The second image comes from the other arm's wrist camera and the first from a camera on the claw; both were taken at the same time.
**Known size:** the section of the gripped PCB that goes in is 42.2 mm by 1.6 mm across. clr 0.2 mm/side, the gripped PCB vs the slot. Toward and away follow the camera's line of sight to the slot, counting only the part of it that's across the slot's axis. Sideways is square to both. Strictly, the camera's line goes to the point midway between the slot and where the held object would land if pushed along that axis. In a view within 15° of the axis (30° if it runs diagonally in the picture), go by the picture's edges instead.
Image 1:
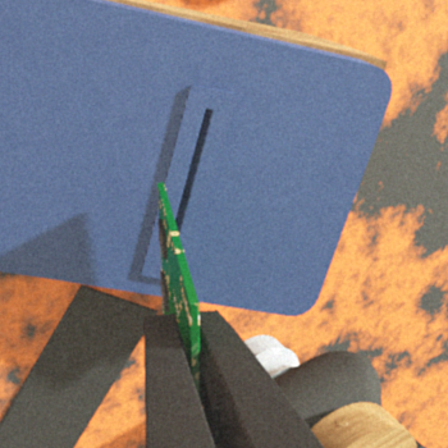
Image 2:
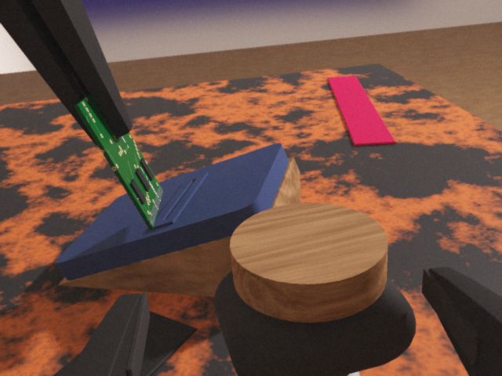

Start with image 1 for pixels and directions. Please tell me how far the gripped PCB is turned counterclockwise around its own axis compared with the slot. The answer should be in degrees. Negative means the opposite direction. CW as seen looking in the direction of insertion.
+16.2
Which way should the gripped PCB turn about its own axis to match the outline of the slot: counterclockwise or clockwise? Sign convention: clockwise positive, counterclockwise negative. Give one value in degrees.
+16.2
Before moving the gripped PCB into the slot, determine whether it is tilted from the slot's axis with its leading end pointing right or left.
right
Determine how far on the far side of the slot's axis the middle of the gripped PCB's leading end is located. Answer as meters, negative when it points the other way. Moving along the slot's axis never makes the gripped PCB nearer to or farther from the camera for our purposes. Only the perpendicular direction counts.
+0.0134
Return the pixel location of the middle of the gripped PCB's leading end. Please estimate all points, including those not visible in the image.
(163, 258)
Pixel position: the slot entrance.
(187, 189)
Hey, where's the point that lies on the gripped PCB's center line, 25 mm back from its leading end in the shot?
(175, 310)
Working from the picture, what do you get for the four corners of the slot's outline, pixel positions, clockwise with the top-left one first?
(205, 108), (213, 110), (170, 263), (163, 261)
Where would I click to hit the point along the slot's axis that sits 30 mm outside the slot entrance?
(212, 237)
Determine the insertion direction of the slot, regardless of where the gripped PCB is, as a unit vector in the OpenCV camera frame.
[-0.11, -0.36, 0.93]
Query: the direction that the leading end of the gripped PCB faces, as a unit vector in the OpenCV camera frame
[-0.07, -0.38, 0.92]
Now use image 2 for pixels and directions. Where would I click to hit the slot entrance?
(180, 197)
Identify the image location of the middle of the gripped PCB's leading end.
(157, 208)
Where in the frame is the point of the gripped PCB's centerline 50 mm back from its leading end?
(97, 108)
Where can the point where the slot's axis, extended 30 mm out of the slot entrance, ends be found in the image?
(151, 141)
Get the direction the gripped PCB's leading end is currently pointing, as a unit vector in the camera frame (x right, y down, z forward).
[0.43, 0.83, 0.34]
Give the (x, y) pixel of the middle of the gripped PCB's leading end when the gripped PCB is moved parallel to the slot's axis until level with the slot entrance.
(161, 217)
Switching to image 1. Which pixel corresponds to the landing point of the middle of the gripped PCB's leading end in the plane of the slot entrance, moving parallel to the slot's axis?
(160, 250)
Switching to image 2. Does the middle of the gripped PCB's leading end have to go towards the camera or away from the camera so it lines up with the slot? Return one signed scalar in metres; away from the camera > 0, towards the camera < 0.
+0.0142
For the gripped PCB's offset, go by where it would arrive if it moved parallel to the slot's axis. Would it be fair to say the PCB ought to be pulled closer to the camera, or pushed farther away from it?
pushed
